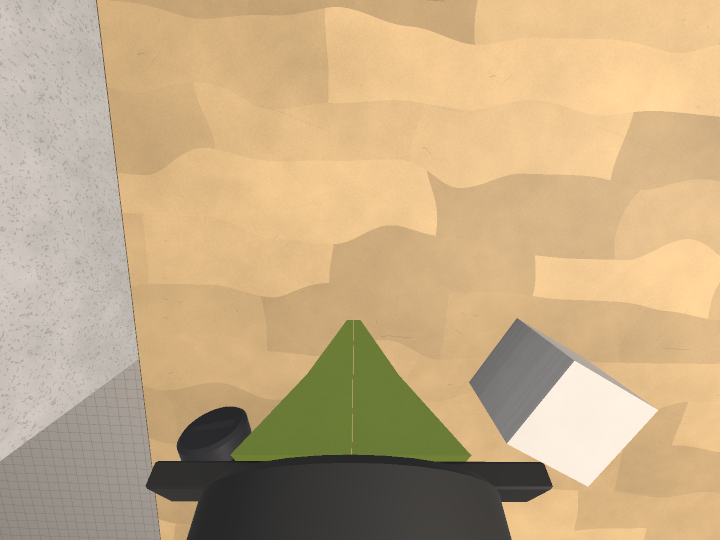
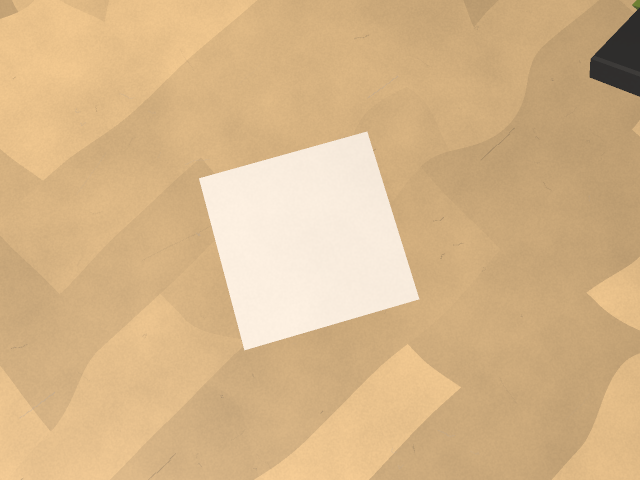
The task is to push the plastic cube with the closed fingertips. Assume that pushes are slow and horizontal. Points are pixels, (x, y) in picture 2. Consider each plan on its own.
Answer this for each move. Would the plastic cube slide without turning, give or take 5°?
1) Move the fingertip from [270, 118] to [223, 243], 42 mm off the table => No.
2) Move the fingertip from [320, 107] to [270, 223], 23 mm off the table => No.
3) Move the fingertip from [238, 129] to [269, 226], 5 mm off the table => No.
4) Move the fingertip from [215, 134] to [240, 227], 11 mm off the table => No.
